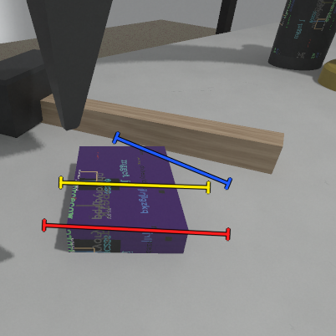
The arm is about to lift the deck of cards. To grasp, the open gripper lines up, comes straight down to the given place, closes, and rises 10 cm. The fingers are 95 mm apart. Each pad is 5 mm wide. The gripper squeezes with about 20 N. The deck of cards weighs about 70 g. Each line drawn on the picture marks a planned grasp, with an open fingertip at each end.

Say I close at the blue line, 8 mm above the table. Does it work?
No.
